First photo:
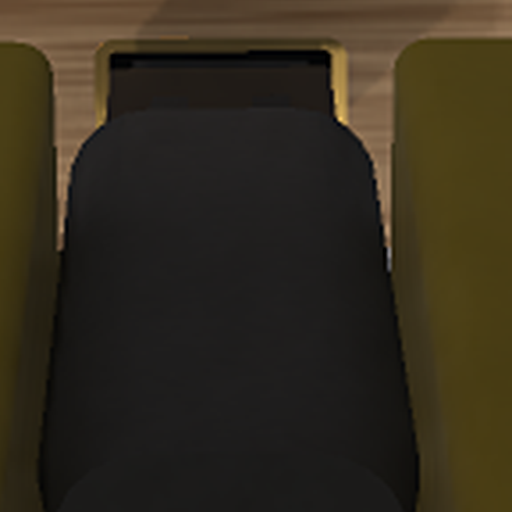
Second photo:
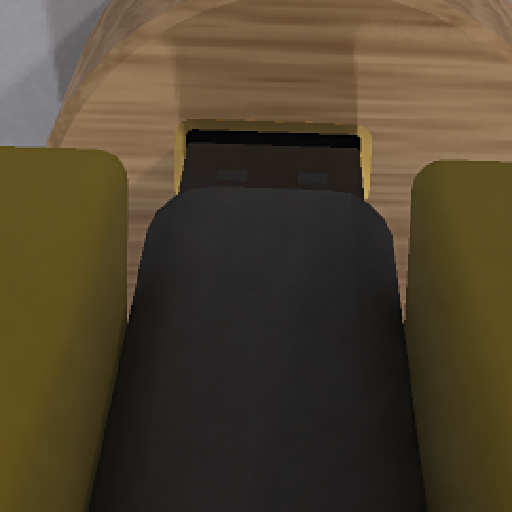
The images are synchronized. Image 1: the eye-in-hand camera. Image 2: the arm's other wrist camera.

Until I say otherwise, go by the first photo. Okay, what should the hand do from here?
It's lined up and straight, so push it straight in.
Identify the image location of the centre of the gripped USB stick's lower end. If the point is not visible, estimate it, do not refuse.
(220, 105)
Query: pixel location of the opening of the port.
(220, 92)
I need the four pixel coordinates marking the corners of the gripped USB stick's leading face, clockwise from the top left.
(109, 67), (331, 65), (331, 143), (110, 145)
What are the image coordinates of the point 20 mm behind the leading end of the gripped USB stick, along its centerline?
(223, 249)
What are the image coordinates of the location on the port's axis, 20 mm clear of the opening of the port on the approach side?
(221, 232)
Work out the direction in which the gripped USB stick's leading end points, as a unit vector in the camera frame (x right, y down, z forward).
[0.04, -0.30, 0.95]
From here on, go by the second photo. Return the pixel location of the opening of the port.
(272, 163)
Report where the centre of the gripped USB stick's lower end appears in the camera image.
(272, 174)
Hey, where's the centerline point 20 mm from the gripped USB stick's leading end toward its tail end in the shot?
(267, 309)
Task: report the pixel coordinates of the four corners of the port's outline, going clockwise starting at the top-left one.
(185, 128), (361, 134), (358, 197), (185, 192)
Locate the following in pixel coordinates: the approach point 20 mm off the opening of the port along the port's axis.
(269, 294)
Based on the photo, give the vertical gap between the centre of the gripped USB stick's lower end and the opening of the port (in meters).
0.002
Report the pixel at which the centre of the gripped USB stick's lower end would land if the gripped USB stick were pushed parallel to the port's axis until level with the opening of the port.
(273, 163)
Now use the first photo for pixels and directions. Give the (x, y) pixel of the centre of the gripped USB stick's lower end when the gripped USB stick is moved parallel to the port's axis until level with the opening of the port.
(220, 93)
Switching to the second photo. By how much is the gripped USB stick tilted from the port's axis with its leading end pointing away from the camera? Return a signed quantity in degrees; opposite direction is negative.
0
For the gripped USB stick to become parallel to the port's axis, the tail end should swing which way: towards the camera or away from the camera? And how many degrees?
0°
